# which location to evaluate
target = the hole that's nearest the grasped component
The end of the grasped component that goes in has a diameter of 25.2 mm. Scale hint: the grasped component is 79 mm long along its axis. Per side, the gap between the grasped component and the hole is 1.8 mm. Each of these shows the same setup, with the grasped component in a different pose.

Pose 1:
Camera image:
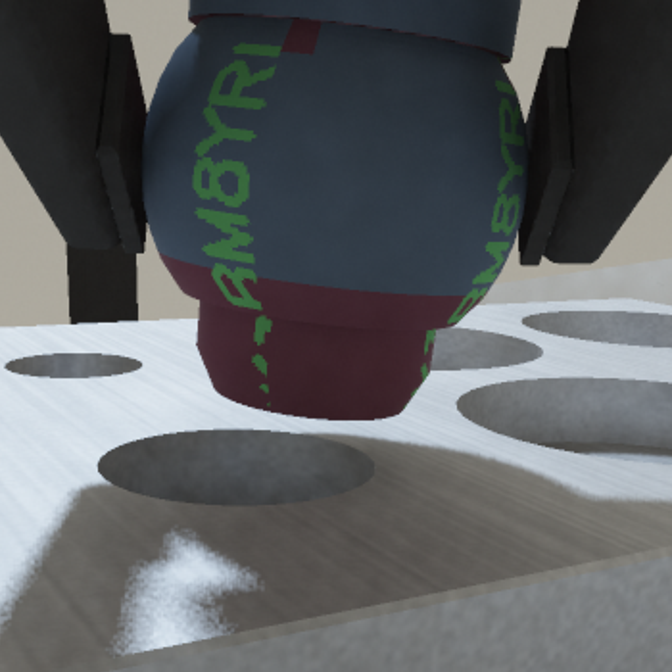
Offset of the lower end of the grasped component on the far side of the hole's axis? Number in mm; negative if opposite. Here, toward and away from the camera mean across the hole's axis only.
7.0
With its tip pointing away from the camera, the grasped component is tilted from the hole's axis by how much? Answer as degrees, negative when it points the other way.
0
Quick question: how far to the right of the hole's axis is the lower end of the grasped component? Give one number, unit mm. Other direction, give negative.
7.4
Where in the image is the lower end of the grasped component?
[309, 395]
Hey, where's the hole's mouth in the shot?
[237, 462]
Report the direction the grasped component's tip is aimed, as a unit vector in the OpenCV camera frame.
[-0.12, 0.94, 0.32]

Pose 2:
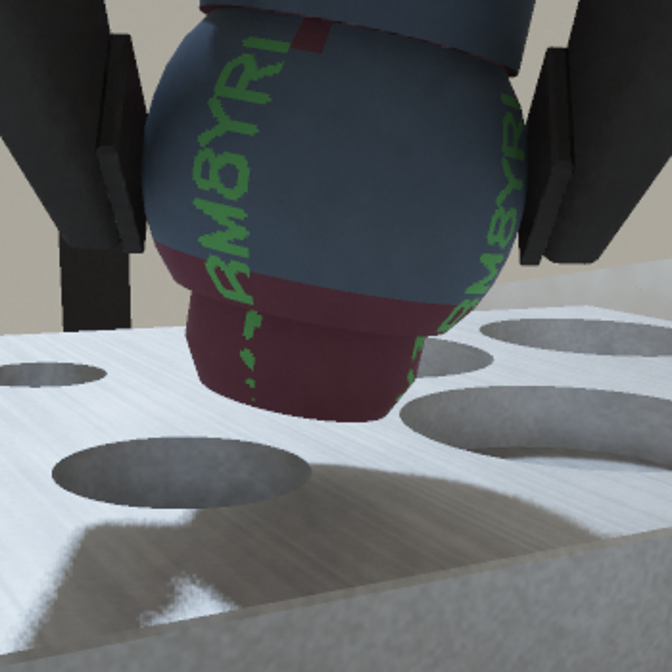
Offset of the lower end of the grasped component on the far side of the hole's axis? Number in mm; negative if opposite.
-1.2
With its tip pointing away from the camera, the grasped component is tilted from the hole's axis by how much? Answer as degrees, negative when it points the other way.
1
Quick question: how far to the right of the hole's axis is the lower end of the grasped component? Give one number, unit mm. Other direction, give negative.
12.1
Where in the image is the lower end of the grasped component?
[294, 393]
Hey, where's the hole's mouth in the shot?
[183, 468]
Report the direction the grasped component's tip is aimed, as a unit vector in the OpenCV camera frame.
[-0.19, 0.93, 0.32]

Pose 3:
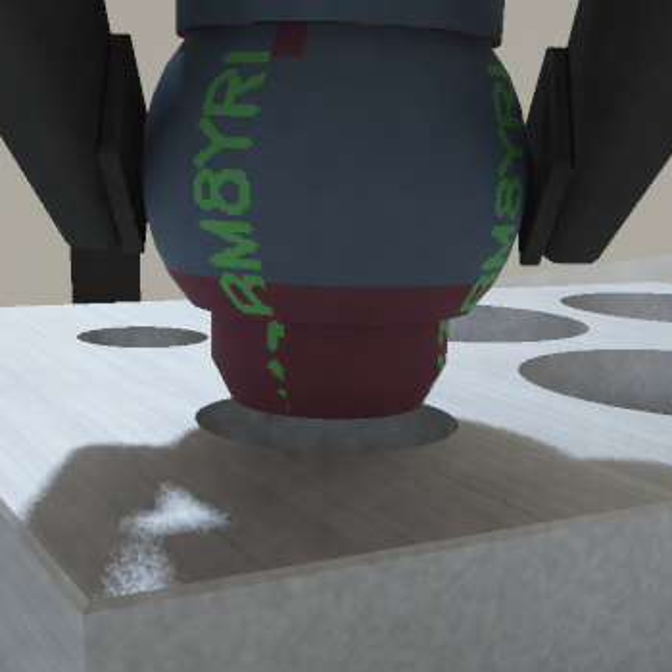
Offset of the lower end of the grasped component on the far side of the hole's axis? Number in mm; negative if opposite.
0.0
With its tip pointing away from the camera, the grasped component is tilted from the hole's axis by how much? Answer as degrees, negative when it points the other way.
0
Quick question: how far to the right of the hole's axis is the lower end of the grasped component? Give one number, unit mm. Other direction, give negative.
0.0
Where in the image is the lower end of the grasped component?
[327, 396]
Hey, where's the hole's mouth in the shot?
[326, 418]
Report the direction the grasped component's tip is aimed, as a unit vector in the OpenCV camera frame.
[-0.03, 0.95, 0.32]

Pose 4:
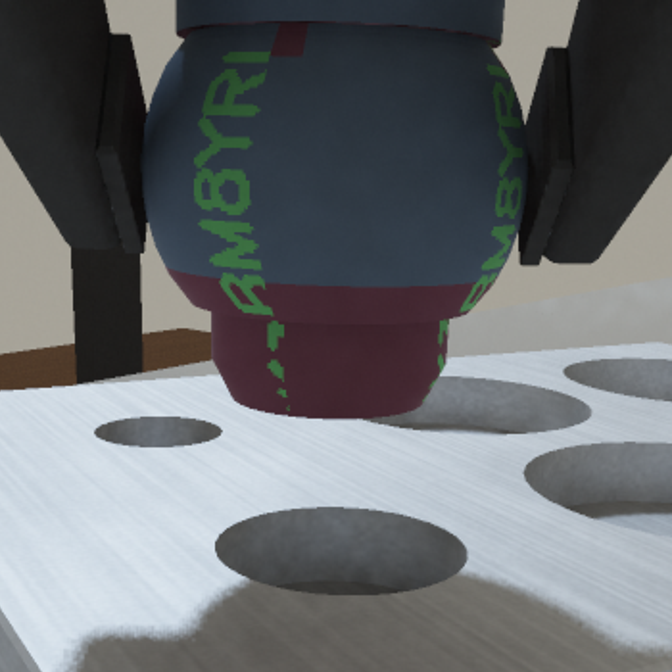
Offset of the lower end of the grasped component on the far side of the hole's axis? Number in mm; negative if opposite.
0.1
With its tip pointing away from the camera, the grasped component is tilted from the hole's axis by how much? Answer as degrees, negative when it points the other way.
0
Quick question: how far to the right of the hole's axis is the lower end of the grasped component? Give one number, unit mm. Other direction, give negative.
-2.1
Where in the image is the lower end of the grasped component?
[327, 396]
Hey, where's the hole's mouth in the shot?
[341, 546]
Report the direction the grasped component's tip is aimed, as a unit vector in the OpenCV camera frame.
[-0.03, 0.95, 0.32]

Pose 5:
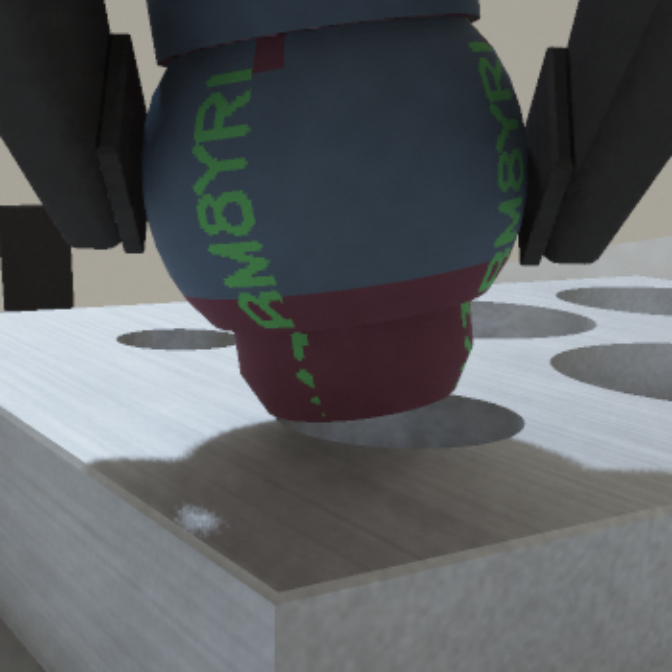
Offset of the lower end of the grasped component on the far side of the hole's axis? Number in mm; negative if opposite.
-6.2
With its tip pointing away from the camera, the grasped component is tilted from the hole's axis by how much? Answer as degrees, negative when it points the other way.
1
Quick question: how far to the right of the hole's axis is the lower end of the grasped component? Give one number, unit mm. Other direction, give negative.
-4.4
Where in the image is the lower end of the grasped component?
[360, 395]
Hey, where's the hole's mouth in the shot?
[399, 415]
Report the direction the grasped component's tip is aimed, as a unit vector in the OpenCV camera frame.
[0.13, 0.93, 0.33]

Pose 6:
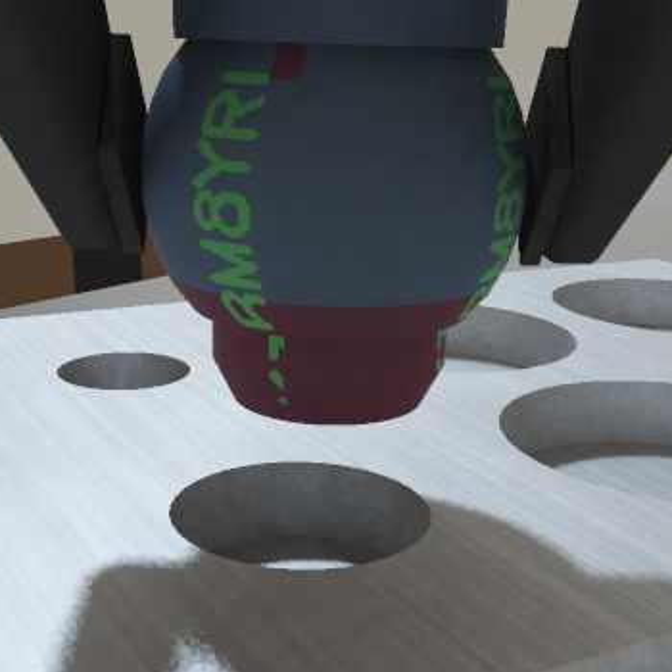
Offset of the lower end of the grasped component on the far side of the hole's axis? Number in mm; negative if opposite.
5.9
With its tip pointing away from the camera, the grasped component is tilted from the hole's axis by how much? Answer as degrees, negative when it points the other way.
0
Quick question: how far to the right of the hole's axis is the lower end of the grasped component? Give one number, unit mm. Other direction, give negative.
2.6
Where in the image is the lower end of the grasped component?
[327, 394]
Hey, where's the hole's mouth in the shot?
[300, 509]
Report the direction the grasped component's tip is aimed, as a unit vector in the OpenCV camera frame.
[-0.03, 0.91, 0.41]

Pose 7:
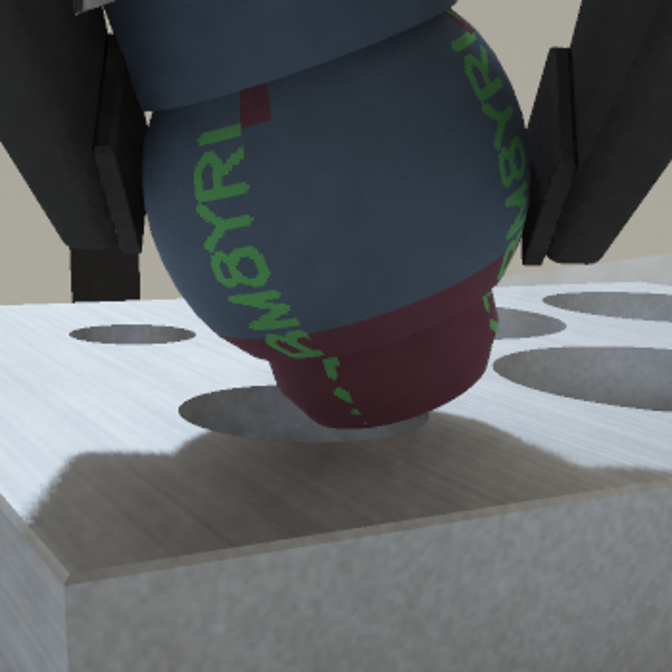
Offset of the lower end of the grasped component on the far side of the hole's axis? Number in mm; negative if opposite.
-2.3
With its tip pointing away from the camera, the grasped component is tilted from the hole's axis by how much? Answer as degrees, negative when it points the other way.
11
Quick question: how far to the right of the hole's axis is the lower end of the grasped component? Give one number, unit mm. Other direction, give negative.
10.3
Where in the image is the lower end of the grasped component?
[396, 383]
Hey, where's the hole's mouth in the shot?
[303, 410]
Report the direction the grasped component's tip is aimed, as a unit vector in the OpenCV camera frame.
[0.30, 0.83, 0.46]

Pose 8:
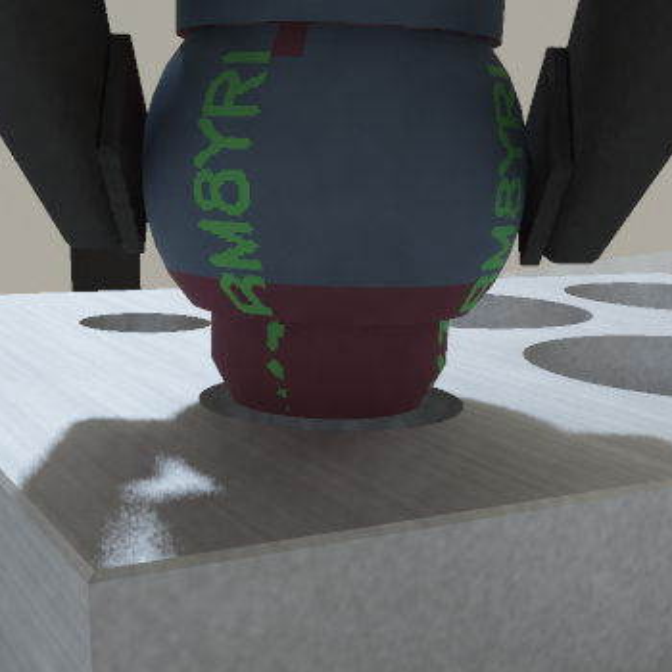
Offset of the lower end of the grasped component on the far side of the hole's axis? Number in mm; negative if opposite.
0.2
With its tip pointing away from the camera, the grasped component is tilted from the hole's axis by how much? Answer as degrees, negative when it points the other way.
0
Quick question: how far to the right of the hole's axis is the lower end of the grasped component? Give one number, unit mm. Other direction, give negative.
-0.5
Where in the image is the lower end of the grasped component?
[327, 396]
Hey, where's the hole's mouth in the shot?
[331, 398]
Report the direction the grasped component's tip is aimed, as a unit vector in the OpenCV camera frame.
[-0.03, 0.95, 0.32]
